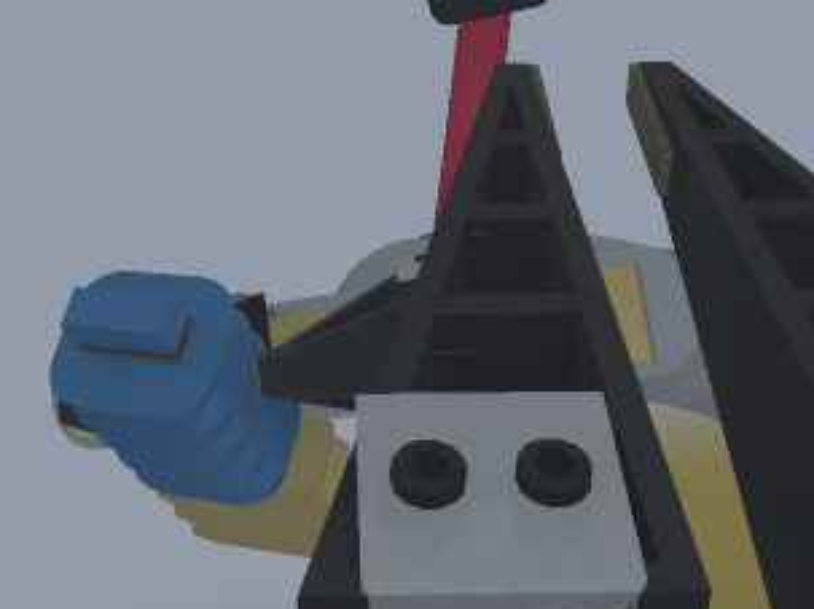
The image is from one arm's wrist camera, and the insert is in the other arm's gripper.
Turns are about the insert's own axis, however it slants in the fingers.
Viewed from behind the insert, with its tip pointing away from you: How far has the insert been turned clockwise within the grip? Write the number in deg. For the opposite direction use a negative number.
-13.1
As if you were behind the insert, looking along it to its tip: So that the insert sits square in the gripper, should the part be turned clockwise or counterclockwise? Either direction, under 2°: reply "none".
Clockwise
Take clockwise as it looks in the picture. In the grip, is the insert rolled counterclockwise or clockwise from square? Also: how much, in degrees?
13.1° clockwise
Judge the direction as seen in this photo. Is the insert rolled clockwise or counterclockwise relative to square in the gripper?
Clockwise
